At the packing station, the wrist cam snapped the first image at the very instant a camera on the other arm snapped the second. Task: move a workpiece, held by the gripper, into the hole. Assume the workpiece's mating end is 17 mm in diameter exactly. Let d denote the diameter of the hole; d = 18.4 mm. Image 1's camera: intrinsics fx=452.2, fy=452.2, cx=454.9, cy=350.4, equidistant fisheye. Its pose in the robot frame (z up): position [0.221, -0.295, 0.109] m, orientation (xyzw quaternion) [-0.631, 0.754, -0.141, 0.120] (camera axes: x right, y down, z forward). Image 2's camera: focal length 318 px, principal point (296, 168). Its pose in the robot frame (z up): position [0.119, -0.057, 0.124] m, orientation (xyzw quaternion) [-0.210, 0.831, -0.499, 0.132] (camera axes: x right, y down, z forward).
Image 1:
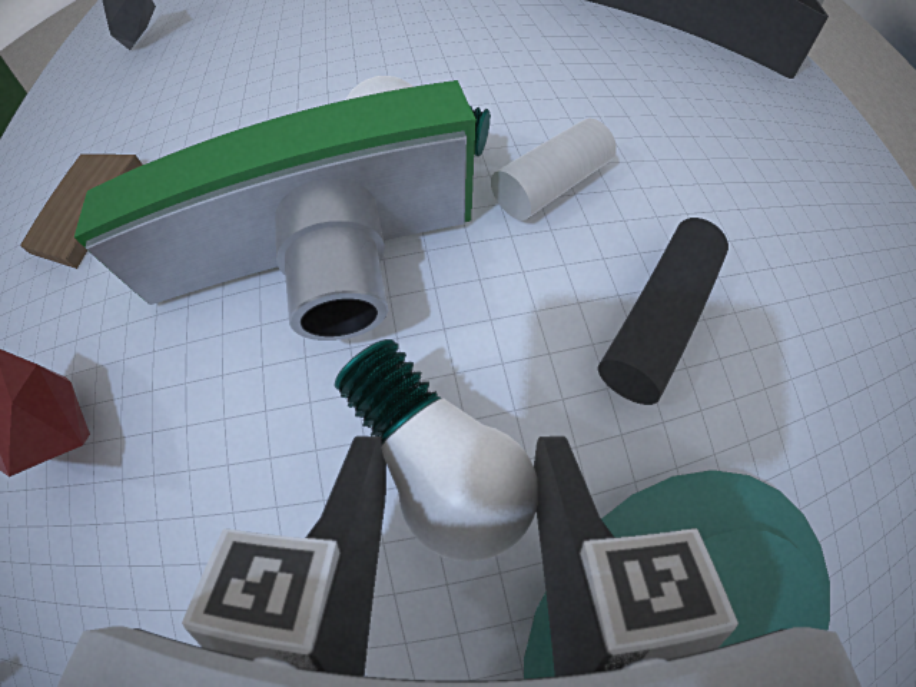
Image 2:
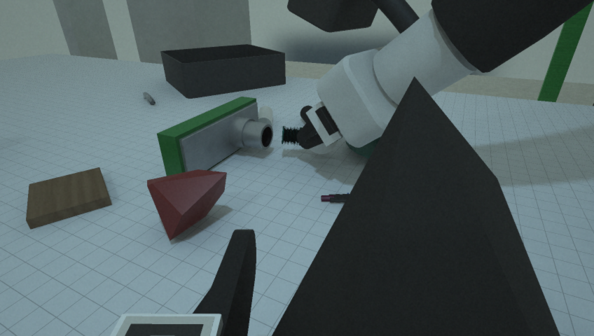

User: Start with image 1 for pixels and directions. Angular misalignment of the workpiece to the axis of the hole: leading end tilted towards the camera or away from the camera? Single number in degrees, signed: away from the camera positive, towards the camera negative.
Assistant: -2

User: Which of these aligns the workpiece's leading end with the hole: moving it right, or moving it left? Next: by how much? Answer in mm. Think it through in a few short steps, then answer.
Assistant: Leading end at (363, 363), hole at (339, 319)
Gap along the axis ≈ 13.1 mm
Pushed straight in, it lands at (355, 310)
Its miss has a component of 17.0 px right
Scale that way ≈ 4.32 px/mm
Offset = 17.0 / 4.32 = 3.9 mm
So: Left, 3.9 mm

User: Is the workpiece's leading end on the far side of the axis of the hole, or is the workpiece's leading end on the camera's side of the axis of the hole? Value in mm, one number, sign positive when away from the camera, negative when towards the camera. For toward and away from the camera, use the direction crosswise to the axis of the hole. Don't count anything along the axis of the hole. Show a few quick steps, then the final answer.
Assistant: Image 1: leading end at (363, 363), hole at (339, 319)
Image 2: leading end at (282, 135), hole at (267, 136)
Let g be the gap along the axis, d the offset away from image 1's camera, and s the offset to the right in image 1
s ≈ 3.9 mm
In image 1 it looks 10.2 mm out along the axis: 0.89 g + 0.46 d - 0.01 s = 10.2
In image 2 it looks -3.9 mm across the axis (down is positive): 0.96 d - 0.29 s = -3.9
Solving: g = 13.0 mm, d = -2.9 mm
So: -2.9

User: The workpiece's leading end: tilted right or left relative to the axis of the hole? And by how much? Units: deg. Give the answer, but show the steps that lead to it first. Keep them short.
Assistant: Leading end at (363, 363)
30 mm back along its center line: (452, 473)
If it were straight, that would be at (391, 501)
The difference has a component of 66.3 px right
At about 4.94 px/mm, that's 66.3 / 4.94 = 13.4 mm
Its tail end leans asin(13.4 / 30) = 27° that way, so its leading end points left
So: Left, 27 deg
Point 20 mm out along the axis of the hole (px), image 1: (352, 400)
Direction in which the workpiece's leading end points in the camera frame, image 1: [-0.64, -0.75, 0.19]
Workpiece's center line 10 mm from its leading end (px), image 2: (293, 135)
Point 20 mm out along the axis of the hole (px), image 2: (287, 140)
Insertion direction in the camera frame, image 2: [-0.91, -0.19, 0.38]
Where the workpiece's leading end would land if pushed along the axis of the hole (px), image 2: (269, 132)
